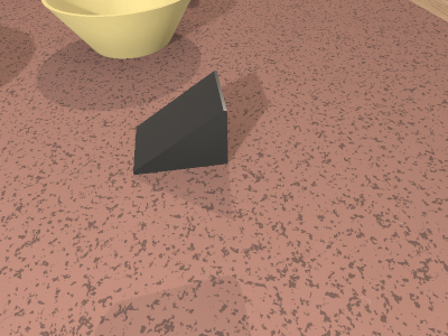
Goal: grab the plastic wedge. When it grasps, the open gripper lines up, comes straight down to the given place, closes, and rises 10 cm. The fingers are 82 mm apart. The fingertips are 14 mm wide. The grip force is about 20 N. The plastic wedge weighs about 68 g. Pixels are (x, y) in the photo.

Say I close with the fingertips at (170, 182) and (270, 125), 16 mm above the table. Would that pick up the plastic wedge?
No.
